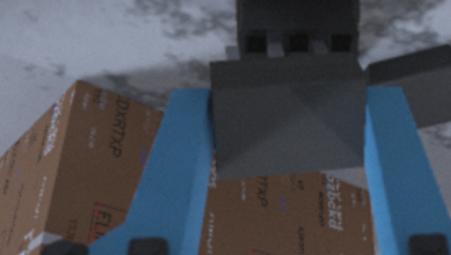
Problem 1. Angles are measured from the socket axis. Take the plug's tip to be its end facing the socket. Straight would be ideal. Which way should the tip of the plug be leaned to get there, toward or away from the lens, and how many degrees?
Toward the lens, 4.0°
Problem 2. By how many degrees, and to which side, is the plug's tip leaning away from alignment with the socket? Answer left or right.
7.3 degrees, left
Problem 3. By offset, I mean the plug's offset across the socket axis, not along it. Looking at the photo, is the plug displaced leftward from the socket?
Yes
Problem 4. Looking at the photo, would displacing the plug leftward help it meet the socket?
No
